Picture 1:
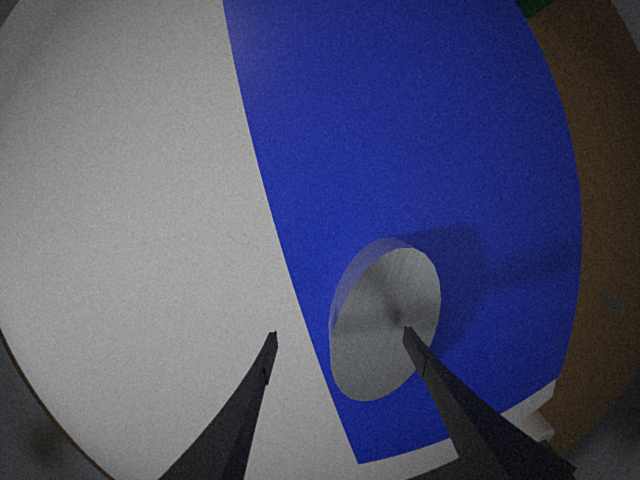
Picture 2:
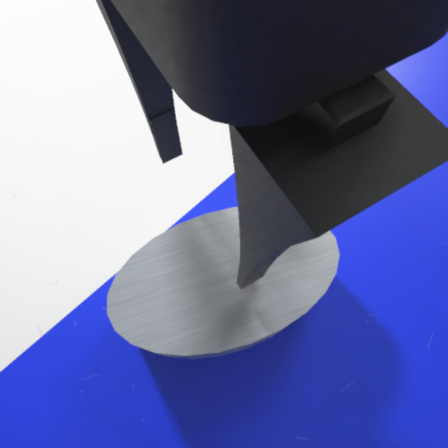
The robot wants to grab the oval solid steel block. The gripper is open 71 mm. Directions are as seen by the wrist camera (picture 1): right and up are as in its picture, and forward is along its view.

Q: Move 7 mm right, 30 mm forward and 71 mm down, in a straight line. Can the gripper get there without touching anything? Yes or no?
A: No

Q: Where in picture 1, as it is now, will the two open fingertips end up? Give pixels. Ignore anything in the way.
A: (298, 406) and (390, 401)

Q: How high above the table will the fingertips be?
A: 26 mm
